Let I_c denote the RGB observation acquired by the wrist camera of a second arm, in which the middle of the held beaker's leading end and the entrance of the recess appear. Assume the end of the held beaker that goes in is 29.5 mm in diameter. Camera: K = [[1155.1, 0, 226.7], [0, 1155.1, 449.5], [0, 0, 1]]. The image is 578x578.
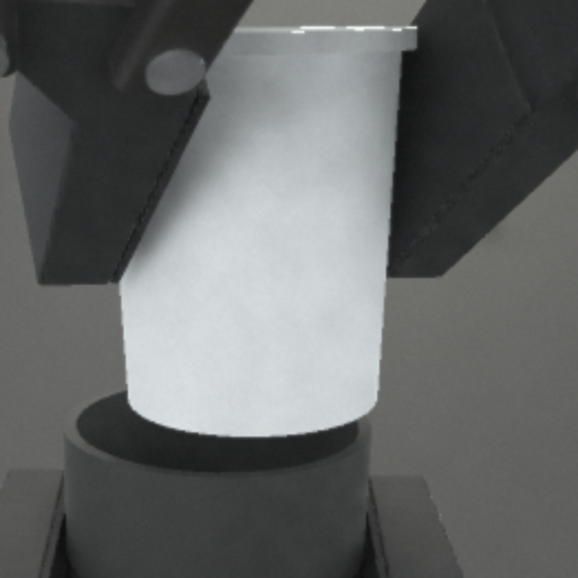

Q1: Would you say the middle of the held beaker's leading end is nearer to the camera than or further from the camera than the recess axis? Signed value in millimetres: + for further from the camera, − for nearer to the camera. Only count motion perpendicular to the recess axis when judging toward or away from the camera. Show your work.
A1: Leading end at [252, 394], recess at [217, 421]
Gap along the axis ≈ 6.5 mm
Pushed straight in, it lands at [250, 445]
Its miss has a component of 22.7 px nearer to the camera
Scale that way ≈ 2.64 px/mm
Offset = 22.7 / 2.64 = 8.6 mm
=> -8.6
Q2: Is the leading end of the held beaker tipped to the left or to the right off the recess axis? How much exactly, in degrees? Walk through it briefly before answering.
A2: Leading end at [252, 394]
30 mm back along its center line: [251, 134]
If it were straight, that would be at [259, 134]
The difference has a component of 8.0 px to the left
At about 9.08 px/mm, that's 8.0 / 9.08 = 0.9 mm
Its back end leans asin(0.9 / 30) = 2° that way, so its leading end points to the right
=> 2° right
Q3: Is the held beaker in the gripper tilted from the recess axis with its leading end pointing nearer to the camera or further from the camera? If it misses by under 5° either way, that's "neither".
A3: neither
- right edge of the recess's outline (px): [358, 425]
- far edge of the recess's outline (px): [220, 381]
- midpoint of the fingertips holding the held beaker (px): [236, 203]
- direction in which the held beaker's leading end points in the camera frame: [0.01, 0.94, 0.35]
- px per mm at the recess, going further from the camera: 2.5
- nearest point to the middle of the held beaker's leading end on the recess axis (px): [218, 373]
